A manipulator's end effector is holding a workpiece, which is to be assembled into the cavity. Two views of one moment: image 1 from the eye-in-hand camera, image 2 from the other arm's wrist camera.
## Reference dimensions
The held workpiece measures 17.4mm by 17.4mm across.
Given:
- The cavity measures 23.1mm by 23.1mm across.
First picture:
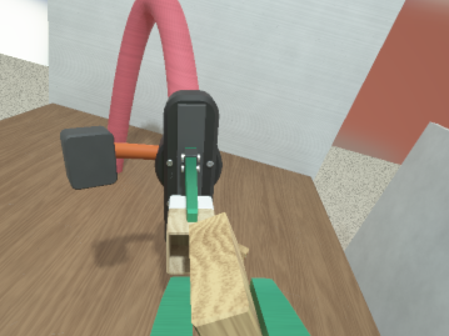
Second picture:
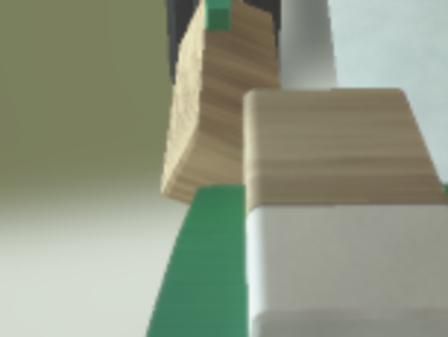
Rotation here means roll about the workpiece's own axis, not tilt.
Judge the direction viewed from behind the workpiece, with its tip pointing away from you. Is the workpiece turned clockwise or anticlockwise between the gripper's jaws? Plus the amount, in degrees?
anticlockwise, 24°
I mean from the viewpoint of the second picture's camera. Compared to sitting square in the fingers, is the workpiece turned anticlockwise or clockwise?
clockwise
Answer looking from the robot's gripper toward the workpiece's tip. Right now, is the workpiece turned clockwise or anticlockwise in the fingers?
anticlockwise
